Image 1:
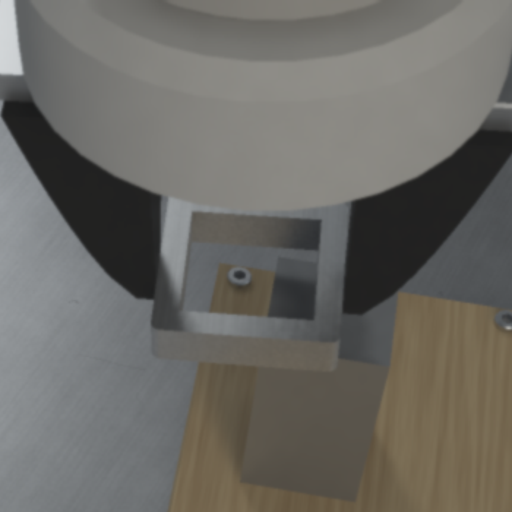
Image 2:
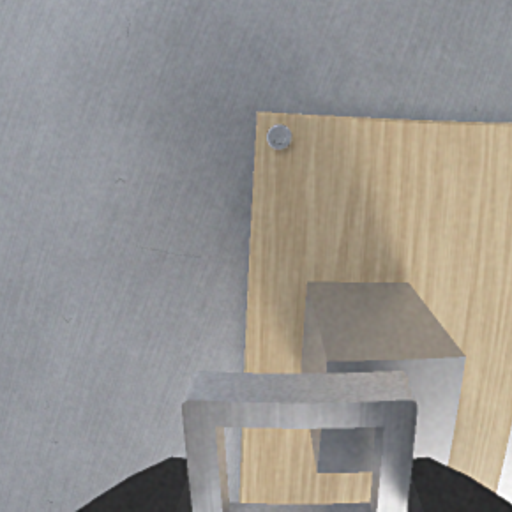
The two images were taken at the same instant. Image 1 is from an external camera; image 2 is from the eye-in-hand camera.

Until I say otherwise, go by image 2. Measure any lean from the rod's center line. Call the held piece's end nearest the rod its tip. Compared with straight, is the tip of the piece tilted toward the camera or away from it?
The tip is tilted 3.1° toward the camera.
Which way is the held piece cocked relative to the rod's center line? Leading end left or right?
Right
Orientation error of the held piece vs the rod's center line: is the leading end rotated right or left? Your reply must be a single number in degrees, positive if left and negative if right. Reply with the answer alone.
-4.6
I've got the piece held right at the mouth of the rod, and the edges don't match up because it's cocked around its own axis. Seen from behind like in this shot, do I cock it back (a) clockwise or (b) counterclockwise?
a
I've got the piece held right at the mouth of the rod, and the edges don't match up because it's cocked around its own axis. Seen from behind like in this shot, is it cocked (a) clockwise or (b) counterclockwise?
b
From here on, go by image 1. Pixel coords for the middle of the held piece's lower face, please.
x=250, y=294
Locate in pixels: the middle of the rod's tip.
x=332, y=310
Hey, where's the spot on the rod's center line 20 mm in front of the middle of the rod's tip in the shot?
x=347, y=238
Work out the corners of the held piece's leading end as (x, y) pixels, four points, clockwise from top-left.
x=169, y=222, x=344, y=233, x=336, y=373, x=150, y=359
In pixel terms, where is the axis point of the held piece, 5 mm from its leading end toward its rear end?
x=250, y=278
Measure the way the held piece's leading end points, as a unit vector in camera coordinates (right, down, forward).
[0.04, 0.58, 0.81]
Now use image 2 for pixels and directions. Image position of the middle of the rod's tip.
x=391, y=418
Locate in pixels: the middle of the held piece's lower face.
x=299, y=454
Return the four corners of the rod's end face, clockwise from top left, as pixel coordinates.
x=327, y=360, x=466, y=356, x=447, y=466, x=317, y=473
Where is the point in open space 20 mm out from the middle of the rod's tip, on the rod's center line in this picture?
x=416, y=480
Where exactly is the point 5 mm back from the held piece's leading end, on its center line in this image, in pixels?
x=299, y=471
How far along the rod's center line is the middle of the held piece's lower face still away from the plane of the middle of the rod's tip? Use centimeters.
0.5 cm
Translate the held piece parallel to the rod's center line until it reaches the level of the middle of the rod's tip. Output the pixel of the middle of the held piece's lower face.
x=297, y=439
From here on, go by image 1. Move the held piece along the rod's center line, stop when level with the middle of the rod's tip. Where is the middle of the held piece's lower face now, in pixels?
x=247, y=312
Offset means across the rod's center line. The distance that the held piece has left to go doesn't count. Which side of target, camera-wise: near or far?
Near.
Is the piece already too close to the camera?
Yes
